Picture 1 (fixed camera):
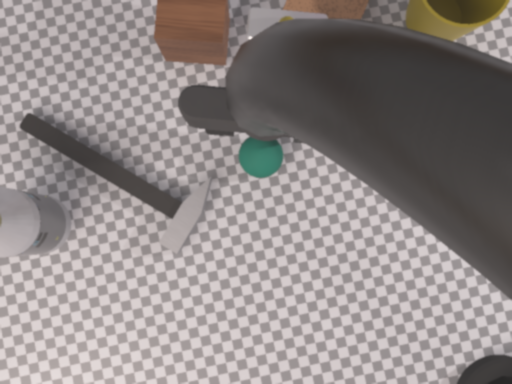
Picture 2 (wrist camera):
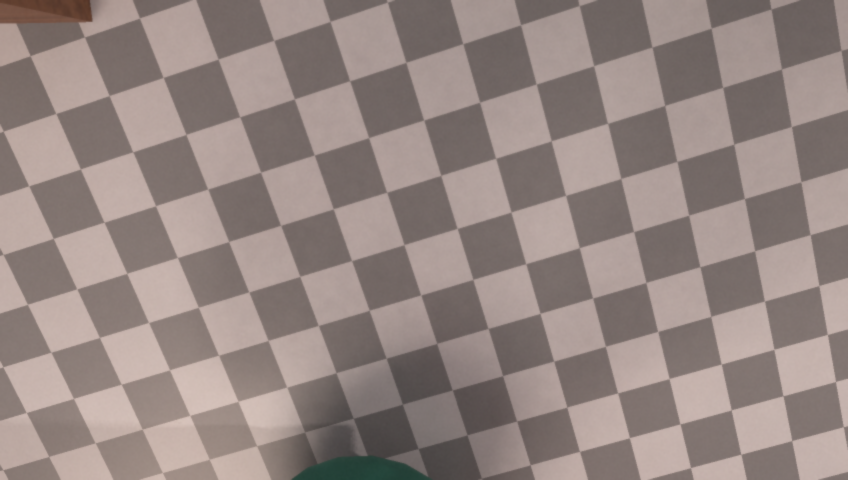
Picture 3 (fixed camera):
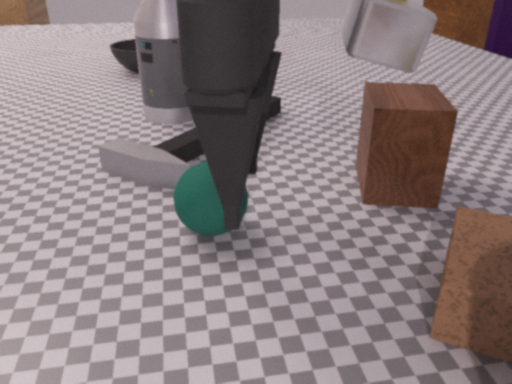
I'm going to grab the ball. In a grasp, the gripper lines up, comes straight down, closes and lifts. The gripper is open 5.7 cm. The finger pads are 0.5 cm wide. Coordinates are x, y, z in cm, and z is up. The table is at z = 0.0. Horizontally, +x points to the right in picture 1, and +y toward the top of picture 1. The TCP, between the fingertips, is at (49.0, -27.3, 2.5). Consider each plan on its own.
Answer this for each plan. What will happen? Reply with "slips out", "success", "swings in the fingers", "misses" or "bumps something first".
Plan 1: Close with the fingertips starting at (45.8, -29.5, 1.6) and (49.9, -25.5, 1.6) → slips out
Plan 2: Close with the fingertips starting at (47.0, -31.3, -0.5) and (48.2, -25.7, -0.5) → bumps something first
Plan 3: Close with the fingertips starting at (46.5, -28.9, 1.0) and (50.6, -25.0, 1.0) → bumps something first
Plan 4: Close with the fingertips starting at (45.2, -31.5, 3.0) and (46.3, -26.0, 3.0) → misses
